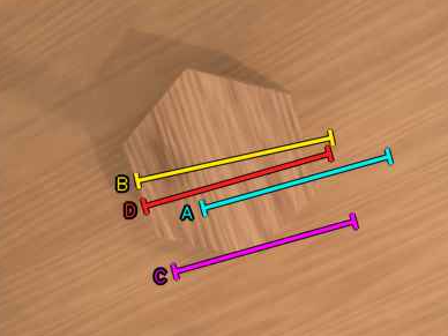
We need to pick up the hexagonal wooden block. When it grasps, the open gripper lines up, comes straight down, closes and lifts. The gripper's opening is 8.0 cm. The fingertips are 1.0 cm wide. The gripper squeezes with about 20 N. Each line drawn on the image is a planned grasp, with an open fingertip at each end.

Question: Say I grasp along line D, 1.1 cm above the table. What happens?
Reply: It's held firmly, and lifts cleanly.
